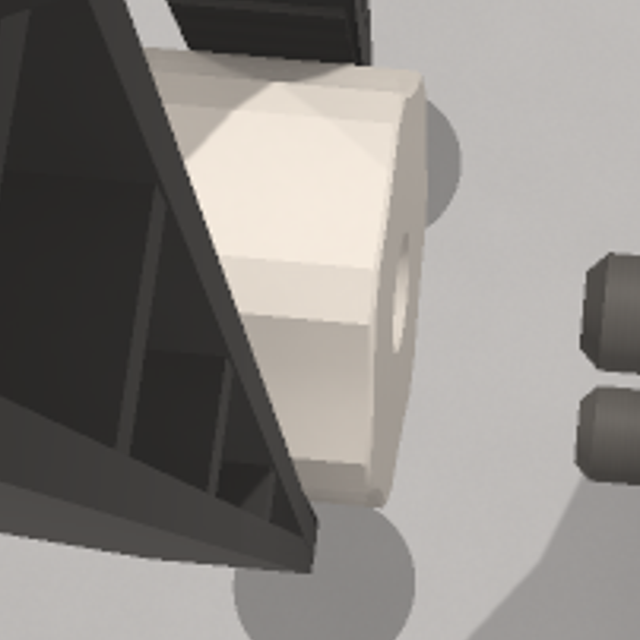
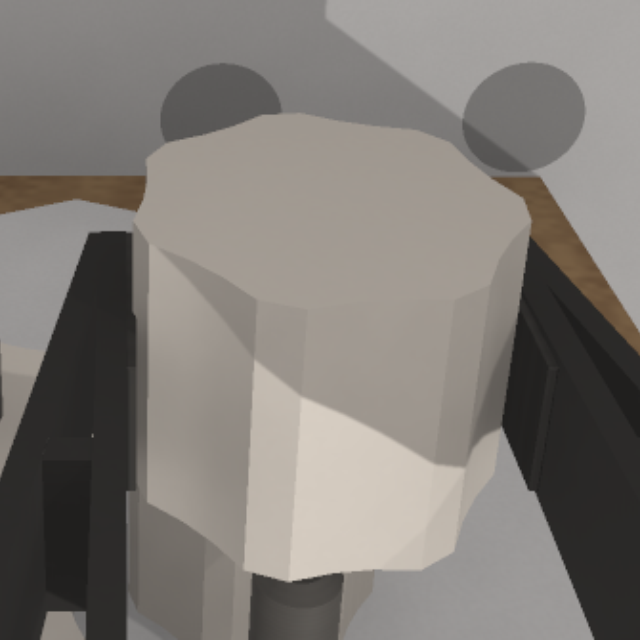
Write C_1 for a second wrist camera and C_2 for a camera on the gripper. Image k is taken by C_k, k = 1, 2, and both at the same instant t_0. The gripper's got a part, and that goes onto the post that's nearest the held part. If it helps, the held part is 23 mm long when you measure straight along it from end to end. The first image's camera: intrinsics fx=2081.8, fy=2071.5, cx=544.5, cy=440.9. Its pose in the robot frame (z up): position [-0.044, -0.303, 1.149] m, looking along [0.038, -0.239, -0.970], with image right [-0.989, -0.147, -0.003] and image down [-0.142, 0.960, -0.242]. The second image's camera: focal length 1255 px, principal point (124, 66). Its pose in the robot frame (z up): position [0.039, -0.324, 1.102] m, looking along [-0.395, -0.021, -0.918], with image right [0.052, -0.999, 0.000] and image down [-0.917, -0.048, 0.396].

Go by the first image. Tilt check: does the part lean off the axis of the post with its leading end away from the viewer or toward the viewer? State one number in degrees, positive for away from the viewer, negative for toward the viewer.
0
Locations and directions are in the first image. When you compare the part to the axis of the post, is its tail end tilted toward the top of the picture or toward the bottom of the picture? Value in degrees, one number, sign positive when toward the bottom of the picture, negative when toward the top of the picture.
0
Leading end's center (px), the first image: (401, 292)
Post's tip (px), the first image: (583, 309)
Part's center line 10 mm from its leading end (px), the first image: (246, 278)
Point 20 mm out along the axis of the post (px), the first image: (273, 281)
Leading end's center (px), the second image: (307, 448)
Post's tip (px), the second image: (298, 560)
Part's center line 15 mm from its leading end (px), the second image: (319, 290)
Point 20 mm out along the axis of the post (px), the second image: (313, 363)
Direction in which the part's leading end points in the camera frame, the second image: [0.00, 0.92, 0.40]
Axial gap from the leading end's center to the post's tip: 11.7 mm
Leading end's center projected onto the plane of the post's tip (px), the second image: (298, 560)
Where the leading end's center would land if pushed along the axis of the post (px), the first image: (583, 309)
